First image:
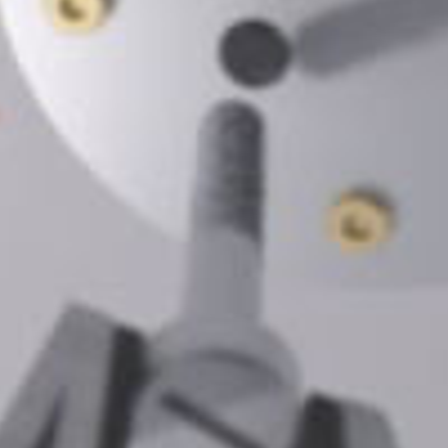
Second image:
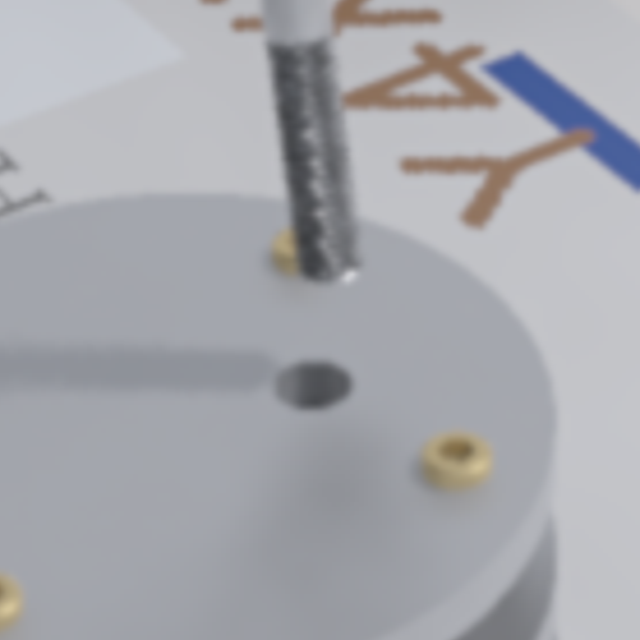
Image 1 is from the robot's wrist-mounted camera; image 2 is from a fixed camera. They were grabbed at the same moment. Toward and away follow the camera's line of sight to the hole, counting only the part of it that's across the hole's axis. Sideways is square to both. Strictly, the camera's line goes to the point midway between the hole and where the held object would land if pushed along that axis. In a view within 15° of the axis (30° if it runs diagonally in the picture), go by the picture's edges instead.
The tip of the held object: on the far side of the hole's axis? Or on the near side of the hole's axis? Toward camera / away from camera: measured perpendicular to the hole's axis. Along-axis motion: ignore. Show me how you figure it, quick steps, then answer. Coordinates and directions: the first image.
The first image: tip at (233, 128), hole at (254, 53)
The second image: tip at (330, 269), hole at (312, 385)
Let g be the gap along the axis, d the offset away from the first image's camera, and s the offset to the right in the first image
s ≈ 1.2 mm
In the first image it looks 6.6 mm out along the axis: 0.35 g + 0.94 d - 0.01 s = 6.6
In the second image it looks 9.8 mm out along the axis: 0.79 g + 0.34 d + 0.51 s = 9.8
Solving: g = 10.2 mm, d = 3.2 mm
Answer: far side
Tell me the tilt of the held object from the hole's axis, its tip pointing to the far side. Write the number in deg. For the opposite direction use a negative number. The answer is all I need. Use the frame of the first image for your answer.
-1
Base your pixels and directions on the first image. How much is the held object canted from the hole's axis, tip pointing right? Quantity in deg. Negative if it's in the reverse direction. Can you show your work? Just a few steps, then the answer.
Tip at (233, 128)
30 mm back along its center line: (220, 314)
If it were straight, that would be at (161, 282)
The difference has a component of 67.7 px right
At about 14.28 px/mm, that's 67.7 / 14.28 = 4.7 mm
Its back end leans asin(4.7 / 30) = 9° that way, so its tip points left
Answer: -9
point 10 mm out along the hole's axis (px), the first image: (236, 90)
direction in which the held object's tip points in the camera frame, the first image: [0.01, -0.35, 0.94]
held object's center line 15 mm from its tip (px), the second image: (309, 113)
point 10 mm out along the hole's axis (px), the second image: (307, 292)
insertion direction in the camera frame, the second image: [0.01, 0.84, 0.54]
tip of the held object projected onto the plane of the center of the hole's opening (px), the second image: (335, 364)
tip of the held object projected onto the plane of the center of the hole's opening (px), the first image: (251, 89)
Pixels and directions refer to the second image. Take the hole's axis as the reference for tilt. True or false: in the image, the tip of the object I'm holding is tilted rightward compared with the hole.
True
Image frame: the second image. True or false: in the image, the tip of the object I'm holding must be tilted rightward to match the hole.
False
